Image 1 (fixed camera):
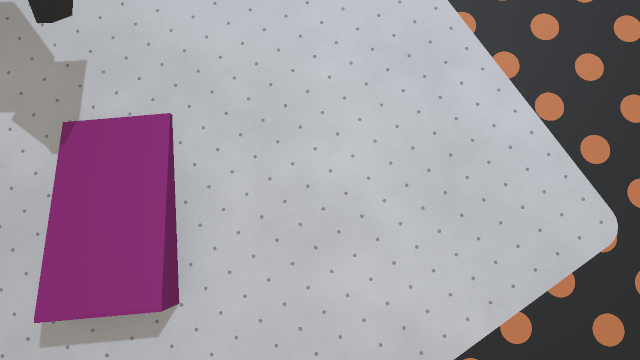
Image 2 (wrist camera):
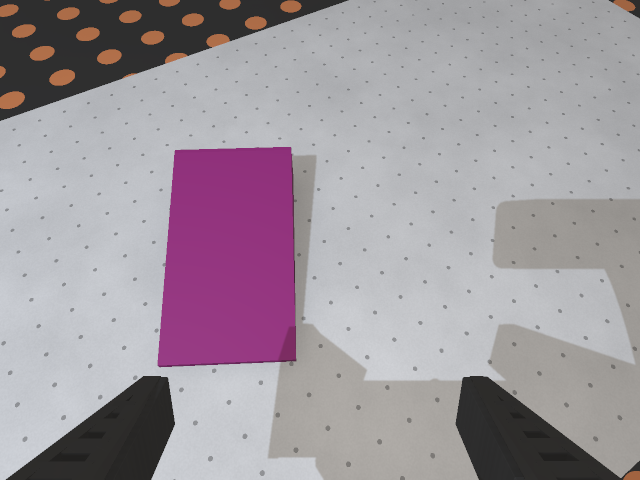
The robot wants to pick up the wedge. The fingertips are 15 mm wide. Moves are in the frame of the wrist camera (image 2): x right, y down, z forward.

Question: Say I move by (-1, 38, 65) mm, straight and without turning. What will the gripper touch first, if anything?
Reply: The table
